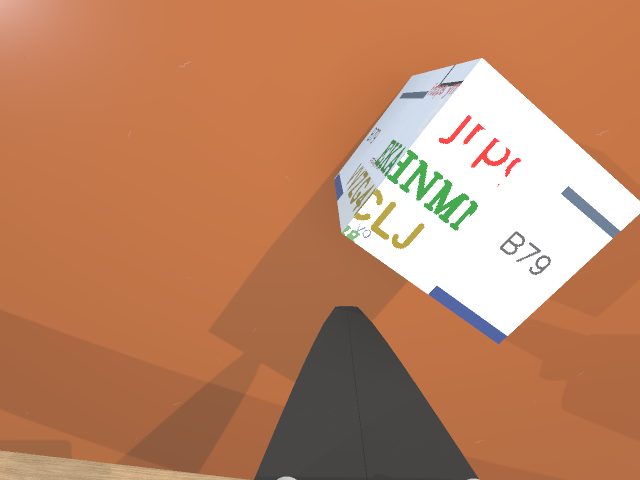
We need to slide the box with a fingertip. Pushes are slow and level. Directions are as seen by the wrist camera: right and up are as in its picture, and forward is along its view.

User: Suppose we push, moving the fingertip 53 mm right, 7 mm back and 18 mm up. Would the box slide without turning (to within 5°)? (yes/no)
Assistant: no

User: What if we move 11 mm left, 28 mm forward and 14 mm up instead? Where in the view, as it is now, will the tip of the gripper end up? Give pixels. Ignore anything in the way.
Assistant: (320, 272)

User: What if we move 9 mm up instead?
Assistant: (346, 290)

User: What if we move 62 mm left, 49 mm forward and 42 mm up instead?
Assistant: (233, 222)

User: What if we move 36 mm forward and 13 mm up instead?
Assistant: (341, 274)
